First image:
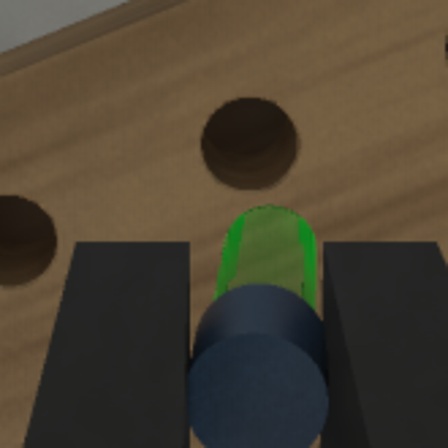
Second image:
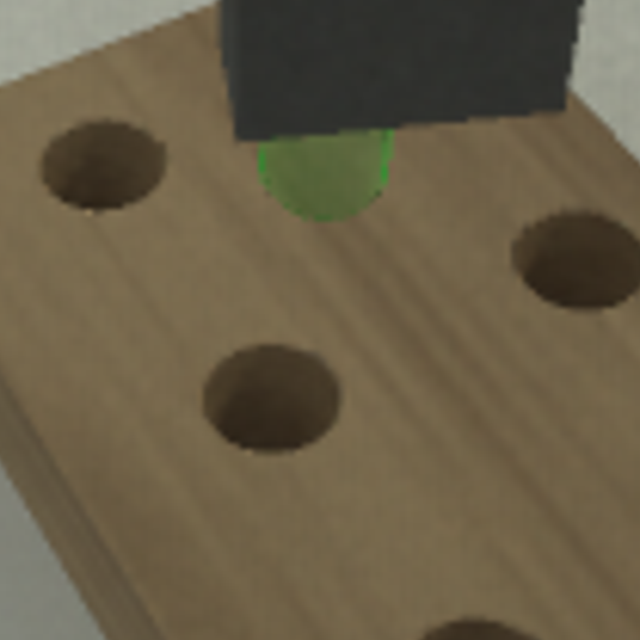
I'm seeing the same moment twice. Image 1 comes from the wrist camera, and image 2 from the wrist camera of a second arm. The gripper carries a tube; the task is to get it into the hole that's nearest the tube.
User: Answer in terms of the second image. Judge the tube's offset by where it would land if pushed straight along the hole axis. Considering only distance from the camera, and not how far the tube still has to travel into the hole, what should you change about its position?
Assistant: Move it closer to the camera
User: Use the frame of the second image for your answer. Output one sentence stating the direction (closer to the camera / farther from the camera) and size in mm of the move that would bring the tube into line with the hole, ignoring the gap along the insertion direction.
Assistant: Move it 1.3 mm closer to the camera.
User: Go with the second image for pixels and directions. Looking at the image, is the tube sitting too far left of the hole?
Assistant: No
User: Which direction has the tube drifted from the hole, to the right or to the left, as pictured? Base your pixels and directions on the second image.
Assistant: It has drifted to the right.
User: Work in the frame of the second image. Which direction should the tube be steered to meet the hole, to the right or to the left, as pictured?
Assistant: It should be steered to the left.
